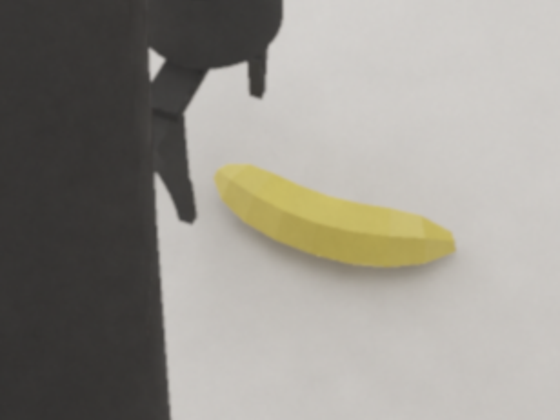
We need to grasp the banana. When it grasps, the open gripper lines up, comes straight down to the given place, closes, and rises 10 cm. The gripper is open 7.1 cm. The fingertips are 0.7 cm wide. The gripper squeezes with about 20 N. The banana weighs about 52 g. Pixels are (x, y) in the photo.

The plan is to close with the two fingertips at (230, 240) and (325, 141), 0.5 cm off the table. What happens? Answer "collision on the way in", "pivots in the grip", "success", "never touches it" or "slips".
success
